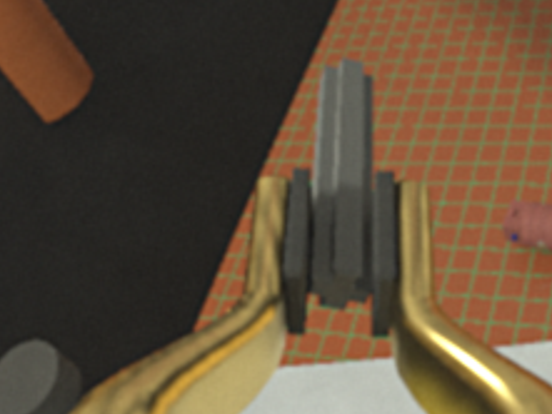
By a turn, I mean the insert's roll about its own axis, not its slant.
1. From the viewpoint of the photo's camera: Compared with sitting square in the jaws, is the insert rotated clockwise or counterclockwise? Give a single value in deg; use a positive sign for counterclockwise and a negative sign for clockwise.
-14
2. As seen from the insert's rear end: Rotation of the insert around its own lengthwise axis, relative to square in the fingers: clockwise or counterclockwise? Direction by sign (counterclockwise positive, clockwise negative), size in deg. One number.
-14
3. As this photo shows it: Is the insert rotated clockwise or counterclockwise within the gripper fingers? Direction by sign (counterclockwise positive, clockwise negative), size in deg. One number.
-14
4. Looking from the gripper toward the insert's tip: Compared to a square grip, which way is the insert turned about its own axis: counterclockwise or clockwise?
clockwise
